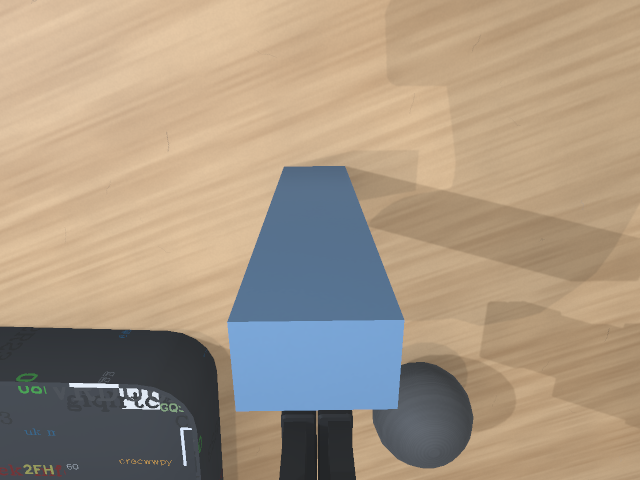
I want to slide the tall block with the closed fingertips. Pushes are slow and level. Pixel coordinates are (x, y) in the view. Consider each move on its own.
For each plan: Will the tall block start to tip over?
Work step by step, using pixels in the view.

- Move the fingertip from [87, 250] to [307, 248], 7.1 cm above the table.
Center of mass: [315, 233]
The push is 7.1 cm up, and the edge of the base is 1.2 cm past the center of mass.
Tipping takes table friction over about 0.2, and most tables have more.
Answer: Yes.

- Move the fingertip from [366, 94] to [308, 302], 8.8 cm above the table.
Center of mass: [315, 233]
The push is 8.8 cm up, and the edge of the base is 0.9 cm past the center of mass.
Tipping takes table friction over about 0.1, and most tables have more.
Answer: Yes.
